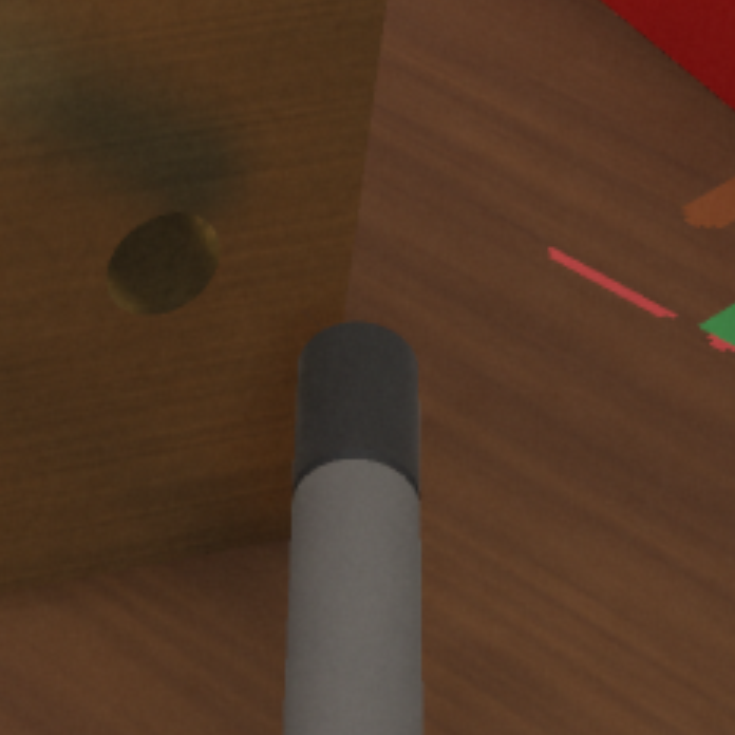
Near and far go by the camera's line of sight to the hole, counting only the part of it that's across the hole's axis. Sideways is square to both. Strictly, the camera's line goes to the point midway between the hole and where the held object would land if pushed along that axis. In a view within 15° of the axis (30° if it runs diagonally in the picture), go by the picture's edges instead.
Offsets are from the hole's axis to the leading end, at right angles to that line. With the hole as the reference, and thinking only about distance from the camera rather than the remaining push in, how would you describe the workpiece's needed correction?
Closer to the camera
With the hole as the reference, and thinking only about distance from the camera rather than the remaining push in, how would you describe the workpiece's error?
Further from the camera than the target
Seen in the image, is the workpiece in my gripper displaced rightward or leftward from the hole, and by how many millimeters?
Rightward, 6 mm
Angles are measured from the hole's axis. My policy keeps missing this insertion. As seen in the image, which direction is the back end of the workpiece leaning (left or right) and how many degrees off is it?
Left, 22 degrees
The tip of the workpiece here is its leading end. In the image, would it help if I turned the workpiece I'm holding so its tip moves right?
No
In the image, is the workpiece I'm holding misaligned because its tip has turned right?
Yes
